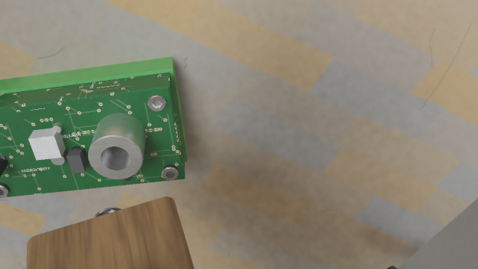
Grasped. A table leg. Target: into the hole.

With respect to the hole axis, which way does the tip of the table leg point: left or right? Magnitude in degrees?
15° left
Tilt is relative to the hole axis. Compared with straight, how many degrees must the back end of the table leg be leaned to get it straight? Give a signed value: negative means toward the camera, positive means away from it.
+4°
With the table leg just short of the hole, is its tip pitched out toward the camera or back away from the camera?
Back away from the camera
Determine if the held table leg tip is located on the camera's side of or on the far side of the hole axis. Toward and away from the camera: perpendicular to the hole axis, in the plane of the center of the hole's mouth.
Camera's side
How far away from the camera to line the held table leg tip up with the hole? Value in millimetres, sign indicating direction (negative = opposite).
+4
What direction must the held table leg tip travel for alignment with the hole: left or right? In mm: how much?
2 mm left
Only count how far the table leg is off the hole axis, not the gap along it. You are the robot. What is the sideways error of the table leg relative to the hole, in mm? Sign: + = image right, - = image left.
+2 mm
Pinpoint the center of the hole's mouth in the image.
(115, 158)
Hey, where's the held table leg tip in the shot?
(110, 219)
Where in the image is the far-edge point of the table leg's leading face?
(107, 232)
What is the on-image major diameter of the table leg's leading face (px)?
36
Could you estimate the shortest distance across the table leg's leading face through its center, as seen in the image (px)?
25
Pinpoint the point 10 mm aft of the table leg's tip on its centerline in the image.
(114, 250)
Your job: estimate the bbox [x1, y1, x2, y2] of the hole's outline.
[100, 146, 130, 170]
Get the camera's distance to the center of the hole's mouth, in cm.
13.3 cm
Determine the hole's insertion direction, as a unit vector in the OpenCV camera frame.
[0.03, -0.44, 0.90]
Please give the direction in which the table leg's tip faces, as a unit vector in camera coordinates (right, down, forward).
[-0.24, -0.42, 0.87]
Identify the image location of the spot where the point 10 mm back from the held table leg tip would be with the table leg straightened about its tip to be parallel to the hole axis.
(103, 251)
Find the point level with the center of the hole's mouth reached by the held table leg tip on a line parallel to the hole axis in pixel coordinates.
(124, 150)
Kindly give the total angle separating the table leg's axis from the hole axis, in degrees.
15
